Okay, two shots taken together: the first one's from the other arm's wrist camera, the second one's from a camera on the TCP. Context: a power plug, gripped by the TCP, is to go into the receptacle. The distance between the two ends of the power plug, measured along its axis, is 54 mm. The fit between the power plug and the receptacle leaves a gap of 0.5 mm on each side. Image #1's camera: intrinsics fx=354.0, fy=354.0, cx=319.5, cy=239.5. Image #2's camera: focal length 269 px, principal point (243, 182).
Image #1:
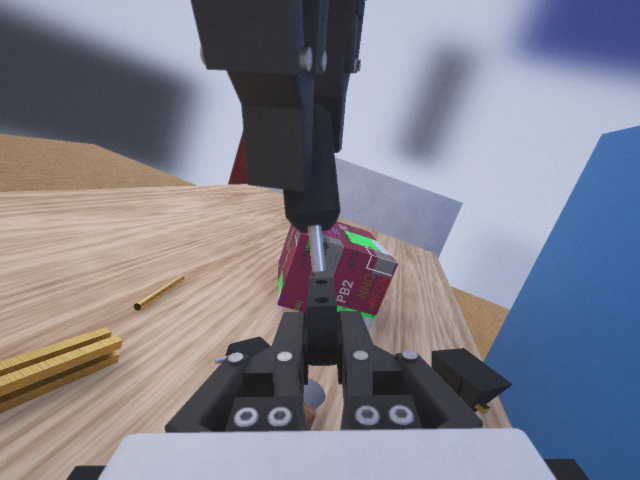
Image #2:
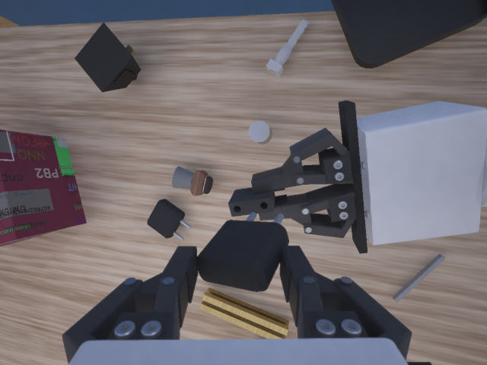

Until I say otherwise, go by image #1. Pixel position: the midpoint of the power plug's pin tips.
(319, 272)
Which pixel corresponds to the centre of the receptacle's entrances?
(321, 290)
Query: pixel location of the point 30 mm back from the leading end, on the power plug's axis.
(310, 189)
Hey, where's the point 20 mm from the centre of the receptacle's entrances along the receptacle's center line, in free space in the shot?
(320, 242)
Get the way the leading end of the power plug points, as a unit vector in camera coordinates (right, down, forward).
[0.10, 0.99, -0.06]
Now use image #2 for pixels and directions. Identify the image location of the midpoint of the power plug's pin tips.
(267, 214)
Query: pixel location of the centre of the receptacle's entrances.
(250, 207)
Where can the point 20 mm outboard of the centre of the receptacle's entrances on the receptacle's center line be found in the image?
(245, 222)
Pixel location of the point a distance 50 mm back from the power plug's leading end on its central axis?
(229, 272)
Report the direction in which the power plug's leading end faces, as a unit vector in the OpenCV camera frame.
[0.44, -0.48, 0.76]
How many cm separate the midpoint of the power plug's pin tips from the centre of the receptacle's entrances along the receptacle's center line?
1.22 cm
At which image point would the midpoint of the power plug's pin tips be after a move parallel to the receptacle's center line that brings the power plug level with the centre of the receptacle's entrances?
(268, 206)
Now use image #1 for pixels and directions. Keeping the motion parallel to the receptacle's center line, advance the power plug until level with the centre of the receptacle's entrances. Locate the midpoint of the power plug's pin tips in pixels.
(319, 303)
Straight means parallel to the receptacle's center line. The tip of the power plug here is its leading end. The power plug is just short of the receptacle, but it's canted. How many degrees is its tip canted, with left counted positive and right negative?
-5°
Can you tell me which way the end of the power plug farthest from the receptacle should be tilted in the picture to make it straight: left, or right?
Right
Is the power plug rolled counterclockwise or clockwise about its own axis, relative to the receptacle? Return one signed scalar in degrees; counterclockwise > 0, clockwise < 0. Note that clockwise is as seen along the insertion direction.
1
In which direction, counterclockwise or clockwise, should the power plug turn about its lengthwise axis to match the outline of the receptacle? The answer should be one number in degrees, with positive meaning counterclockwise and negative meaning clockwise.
-1
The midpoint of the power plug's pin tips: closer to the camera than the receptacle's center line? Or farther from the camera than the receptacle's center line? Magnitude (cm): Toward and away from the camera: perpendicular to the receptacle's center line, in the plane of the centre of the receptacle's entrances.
Closer, 1.28 cm
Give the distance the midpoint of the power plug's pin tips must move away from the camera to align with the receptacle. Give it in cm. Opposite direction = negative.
1.28
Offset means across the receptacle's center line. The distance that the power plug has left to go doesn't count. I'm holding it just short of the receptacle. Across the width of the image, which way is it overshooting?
To the left.
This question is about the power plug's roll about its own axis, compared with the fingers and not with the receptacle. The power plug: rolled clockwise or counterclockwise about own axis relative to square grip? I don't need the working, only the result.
Counterclockwise
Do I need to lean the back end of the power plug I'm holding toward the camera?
Yes.
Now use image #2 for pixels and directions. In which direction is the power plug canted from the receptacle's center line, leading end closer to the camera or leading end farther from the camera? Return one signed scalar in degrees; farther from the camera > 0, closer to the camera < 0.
-12
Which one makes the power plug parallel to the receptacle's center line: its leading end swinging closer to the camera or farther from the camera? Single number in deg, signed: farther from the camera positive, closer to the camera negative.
12
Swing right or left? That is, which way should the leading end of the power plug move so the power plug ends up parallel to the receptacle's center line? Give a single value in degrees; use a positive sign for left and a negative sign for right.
14
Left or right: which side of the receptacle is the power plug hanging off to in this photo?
right
